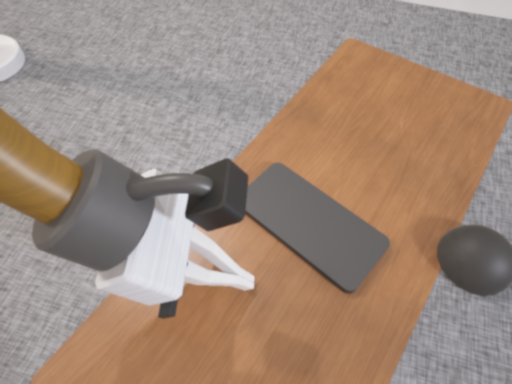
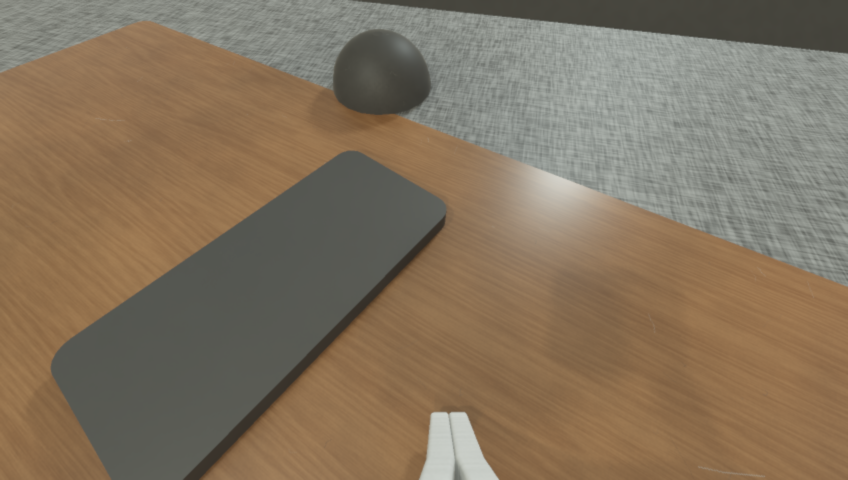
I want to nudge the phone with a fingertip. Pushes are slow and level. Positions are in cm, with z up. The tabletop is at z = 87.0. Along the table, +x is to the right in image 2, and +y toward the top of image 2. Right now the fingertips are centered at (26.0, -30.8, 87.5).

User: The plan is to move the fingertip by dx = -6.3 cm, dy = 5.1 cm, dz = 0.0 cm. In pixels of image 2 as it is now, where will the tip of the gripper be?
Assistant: (299, 295)

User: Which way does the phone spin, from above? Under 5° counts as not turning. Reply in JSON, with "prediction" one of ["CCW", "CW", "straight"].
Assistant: {"prediction": "straight"}
